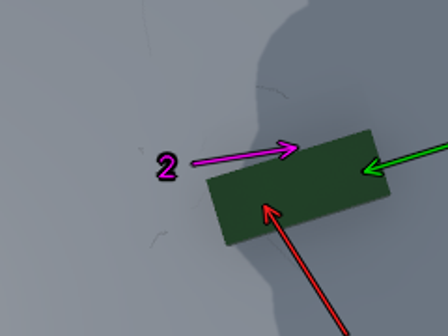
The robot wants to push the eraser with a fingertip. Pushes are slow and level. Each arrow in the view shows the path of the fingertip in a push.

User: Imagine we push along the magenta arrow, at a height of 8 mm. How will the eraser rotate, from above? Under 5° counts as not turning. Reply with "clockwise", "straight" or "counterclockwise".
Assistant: straight
